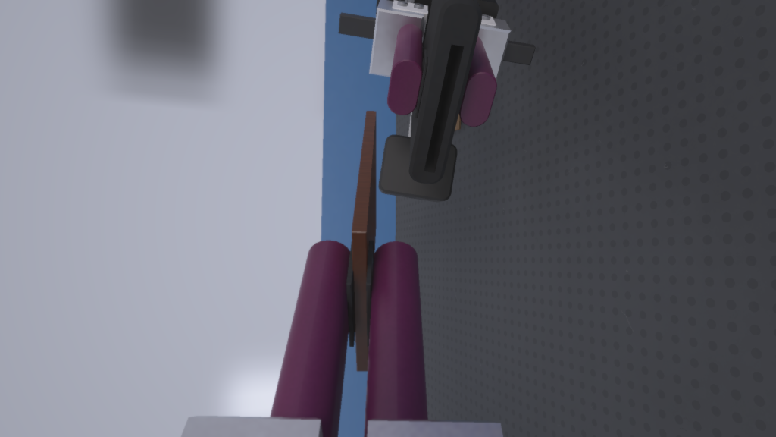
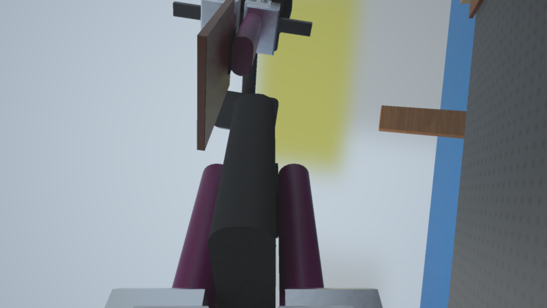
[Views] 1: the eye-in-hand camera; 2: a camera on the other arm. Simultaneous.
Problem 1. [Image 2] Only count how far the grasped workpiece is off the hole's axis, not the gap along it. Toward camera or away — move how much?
17.1 mm away from the camera.
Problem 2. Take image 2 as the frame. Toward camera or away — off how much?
17.1 mm toward the camera.
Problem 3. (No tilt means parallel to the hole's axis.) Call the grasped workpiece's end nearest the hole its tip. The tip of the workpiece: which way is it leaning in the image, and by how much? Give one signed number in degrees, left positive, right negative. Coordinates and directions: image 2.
3°
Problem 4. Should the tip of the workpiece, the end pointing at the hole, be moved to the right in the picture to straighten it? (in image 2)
Yes
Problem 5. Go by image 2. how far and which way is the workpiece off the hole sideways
27.7 mm left
